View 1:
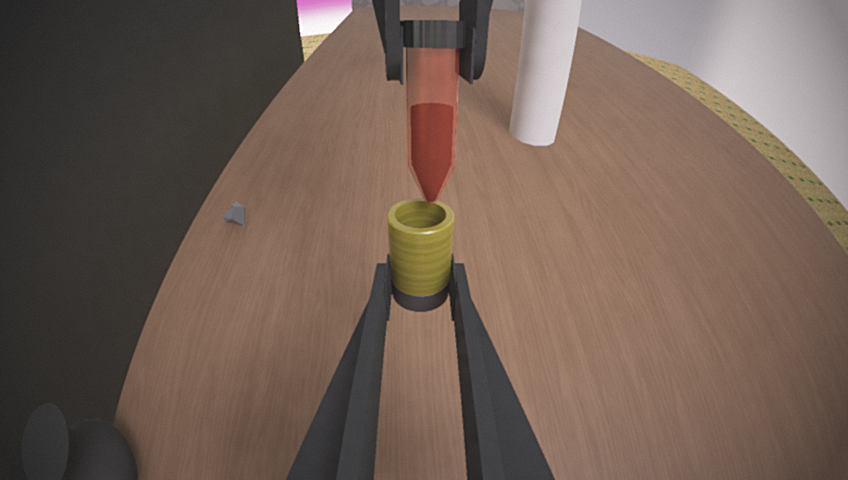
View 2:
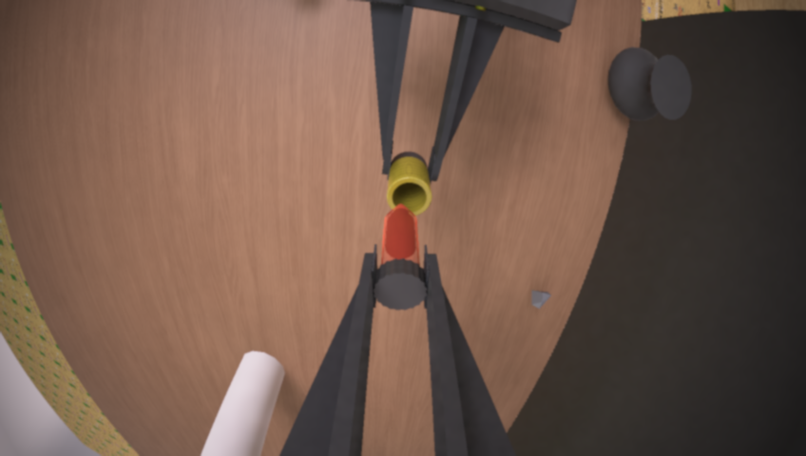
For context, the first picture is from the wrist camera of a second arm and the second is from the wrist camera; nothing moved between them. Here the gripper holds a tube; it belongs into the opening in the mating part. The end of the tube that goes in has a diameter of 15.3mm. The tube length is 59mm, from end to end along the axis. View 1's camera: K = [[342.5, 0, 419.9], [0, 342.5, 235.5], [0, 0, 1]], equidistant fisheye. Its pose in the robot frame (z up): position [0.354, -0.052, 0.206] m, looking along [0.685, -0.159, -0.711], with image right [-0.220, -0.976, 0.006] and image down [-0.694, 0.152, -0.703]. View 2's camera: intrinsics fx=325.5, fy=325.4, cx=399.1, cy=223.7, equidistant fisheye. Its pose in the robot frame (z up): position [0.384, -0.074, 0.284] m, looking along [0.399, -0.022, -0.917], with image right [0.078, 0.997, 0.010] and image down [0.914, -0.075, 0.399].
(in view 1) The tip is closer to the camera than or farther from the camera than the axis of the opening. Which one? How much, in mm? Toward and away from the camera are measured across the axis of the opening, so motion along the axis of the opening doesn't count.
farther, 5.0 mm
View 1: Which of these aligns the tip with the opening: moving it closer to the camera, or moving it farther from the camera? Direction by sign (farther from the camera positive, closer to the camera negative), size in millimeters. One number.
-5.0
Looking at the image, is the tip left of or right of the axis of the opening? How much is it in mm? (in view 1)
right, 3.5 mm
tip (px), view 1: (430, 201)
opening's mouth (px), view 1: (420, 213)
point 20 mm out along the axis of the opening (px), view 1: (420, 157)
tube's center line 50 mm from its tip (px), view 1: (432, 51)
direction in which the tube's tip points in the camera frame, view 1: [0.00, 0.82, 0.58]
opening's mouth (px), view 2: (409, 197)
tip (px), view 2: (400, 207)
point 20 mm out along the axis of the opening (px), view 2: (410, 219)
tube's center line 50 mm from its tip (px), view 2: (400, 274)
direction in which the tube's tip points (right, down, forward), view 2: [0.01, -0.55, 0.83]
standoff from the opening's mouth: 1.8 mm
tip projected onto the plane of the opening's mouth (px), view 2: (400, 205)
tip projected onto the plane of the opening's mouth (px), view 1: (430, 206)
